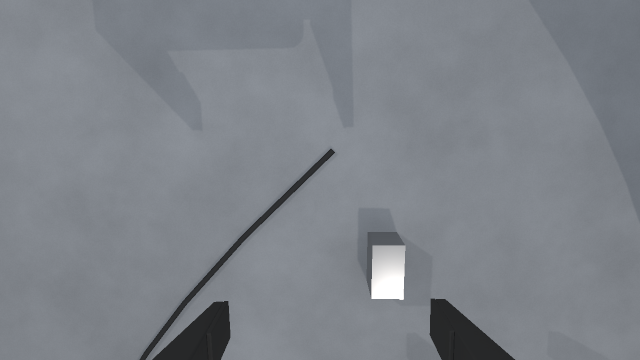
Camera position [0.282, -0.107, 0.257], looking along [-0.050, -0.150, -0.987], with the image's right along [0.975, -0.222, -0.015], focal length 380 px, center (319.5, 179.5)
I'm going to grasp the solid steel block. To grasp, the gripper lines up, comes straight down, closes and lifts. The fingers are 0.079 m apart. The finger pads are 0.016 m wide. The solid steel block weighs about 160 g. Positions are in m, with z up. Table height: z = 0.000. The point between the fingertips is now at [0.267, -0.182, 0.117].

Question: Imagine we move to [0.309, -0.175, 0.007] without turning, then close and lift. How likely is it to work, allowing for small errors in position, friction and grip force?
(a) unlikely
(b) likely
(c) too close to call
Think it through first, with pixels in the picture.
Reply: Open fingertips: [327, 211] and [445, 209]
Their height above the table: 0.007 m
Way in: clear.
Between the pads: nothing. They close 0.009 m to the side of it.
Answer: a

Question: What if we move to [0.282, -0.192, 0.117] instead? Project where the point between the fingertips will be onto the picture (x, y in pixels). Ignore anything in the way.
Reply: [372, 332]

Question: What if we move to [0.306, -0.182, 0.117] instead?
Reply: [428, 297]

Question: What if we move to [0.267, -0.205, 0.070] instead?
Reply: [337, 310]

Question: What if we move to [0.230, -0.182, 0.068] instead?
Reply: [260, 283]
